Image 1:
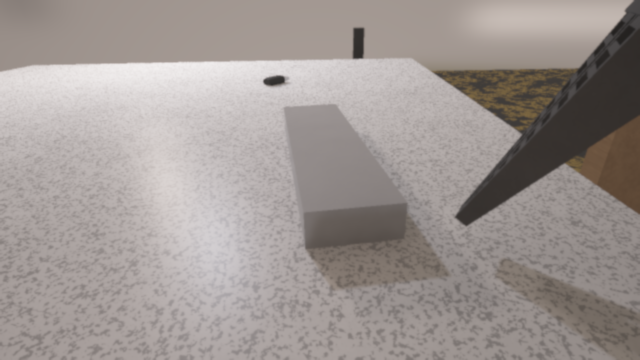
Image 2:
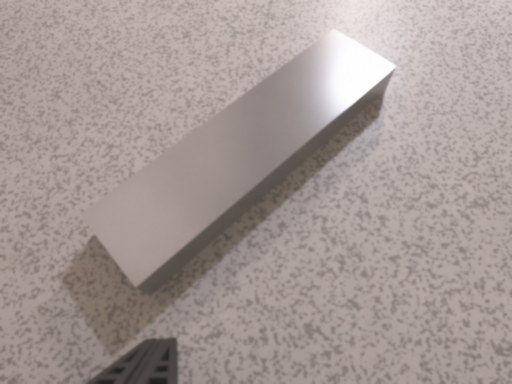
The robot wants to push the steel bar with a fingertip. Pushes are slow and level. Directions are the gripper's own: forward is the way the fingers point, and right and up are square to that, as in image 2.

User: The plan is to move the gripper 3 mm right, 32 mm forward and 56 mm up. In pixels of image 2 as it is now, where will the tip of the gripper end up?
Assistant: [182, 191]

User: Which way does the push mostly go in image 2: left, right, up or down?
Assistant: up

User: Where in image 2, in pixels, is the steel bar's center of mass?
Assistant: [255, 143]

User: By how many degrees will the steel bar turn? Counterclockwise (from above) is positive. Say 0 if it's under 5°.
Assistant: -17

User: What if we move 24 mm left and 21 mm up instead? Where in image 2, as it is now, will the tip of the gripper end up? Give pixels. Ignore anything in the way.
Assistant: [95, 293]
